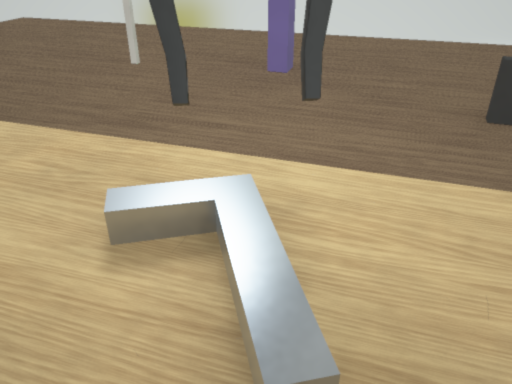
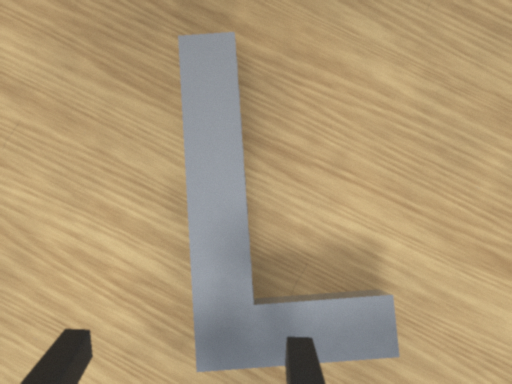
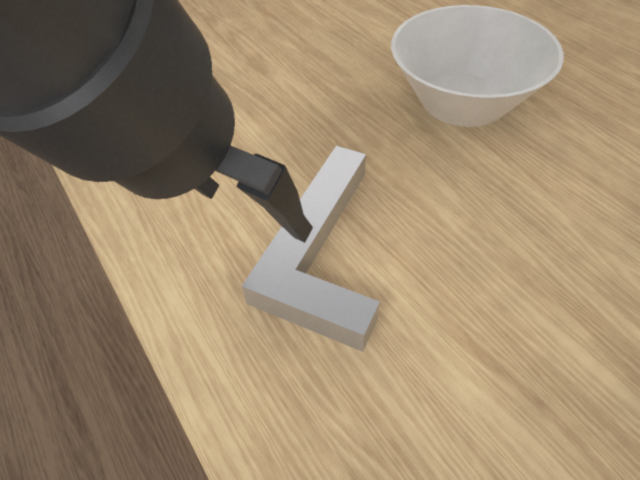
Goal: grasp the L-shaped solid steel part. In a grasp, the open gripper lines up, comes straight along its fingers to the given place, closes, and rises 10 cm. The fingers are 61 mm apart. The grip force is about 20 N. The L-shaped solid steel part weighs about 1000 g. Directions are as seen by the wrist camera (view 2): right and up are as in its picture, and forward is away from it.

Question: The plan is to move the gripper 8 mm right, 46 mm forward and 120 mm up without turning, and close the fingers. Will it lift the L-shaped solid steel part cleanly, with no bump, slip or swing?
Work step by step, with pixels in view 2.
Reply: Open fingertips: (151, 18) and (297, 23)
Their height above the table: 45 mm
Way in: clear.
Between the pads: nothing. They close 22 mm short of it.
Answer: No.

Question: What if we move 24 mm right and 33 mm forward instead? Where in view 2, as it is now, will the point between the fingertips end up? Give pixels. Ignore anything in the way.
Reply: (264, 316)

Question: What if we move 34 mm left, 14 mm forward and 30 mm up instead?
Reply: (96, 245)

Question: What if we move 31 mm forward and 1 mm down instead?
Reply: (201, 322)
